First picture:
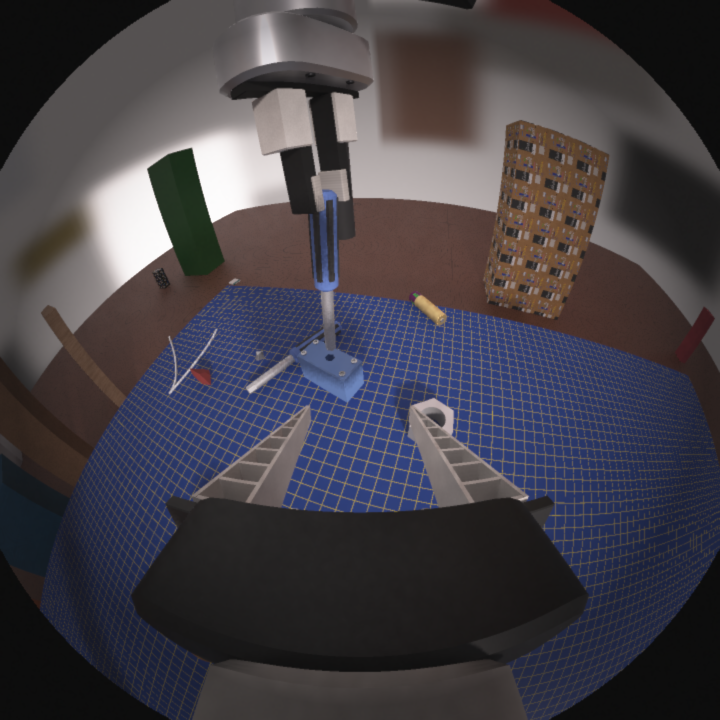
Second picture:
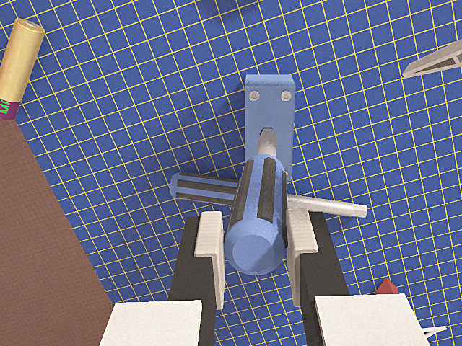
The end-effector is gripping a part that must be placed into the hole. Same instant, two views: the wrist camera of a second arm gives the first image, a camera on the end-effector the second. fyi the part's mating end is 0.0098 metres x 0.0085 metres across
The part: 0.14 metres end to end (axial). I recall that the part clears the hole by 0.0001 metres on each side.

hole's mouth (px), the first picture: (329, 357)
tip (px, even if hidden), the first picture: (330, 347)
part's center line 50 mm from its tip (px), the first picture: (327, 303)
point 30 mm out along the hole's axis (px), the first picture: (325, 334)
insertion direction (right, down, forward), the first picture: [0.06, 0.67, 0.74]
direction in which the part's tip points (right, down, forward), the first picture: [-0.03, 0.68, 0.73]
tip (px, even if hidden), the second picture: (268, 135)
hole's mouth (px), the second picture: (267, 133)
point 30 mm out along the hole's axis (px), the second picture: (268, 150)
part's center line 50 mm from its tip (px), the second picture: (265, 161)
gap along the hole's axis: 15.3 mm
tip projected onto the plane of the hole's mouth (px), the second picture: (267, 127)
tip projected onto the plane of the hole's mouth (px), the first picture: (332, 359)

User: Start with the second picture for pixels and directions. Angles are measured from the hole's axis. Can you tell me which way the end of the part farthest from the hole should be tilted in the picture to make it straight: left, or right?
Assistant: Right

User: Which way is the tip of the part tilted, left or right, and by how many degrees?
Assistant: Right, 3 degrees

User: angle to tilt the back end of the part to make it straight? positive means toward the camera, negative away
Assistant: -4°

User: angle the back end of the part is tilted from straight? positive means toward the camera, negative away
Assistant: +4°

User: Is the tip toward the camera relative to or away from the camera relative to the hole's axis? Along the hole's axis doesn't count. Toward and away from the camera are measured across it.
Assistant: toward

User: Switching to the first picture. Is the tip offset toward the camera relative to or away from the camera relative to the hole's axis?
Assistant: toward
